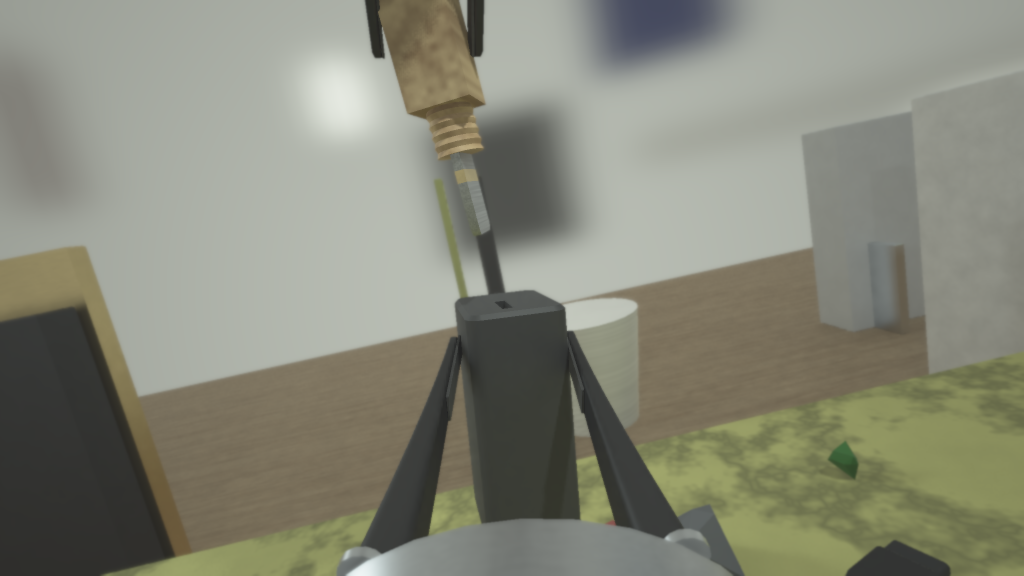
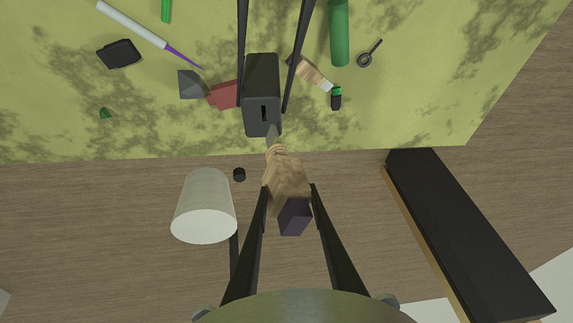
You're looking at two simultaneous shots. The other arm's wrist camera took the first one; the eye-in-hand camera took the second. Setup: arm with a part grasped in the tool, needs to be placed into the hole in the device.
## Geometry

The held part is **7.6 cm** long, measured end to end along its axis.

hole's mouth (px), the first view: (503, 304)
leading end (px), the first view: (482, 232)
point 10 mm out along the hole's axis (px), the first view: (500, 271)
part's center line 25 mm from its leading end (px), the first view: (458, 146)
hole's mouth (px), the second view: (263, 113)
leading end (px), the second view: (269, 131)
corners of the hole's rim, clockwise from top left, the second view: (260, 105), (265, 105), (266, 121), (262, 121)
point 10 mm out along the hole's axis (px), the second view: (263, 122)
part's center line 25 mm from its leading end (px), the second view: (276, 156)
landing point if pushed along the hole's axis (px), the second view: (269, 112)
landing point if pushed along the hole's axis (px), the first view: (489, 306)

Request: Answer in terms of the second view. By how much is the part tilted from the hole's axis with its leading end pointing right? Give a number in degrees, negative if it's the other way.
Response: -9.9

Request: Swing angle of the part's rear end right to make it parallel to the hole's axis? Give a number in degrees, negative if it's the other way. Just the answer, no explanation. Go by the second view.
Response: -9.9

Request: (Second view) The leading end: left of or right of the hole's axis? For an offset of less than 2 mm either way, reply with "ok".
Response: right

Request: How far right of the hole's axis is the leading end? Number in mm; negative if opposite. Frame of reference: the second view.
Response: 4

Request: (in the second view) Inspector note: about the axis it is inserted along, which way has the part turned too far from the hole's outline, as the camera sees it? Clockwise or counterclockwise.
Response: clockwise

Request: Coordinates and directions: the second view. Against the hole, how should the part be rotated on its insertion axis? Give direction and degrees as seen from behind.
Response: Anticlockwise 22.0°

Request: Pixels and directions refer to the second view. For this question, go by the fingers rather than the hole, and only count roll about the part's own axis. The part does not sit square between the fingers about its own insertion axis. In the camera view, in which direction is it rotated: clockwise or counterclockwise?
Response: Clockwise

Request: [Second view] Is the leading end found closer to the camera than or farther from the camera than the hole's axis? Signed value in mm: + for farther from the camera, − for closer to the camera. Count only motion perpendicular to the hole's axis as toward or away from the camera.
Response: -2

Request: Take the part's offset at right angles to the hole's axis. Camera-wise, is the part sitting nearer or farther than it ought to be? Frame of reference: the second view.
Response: nearer
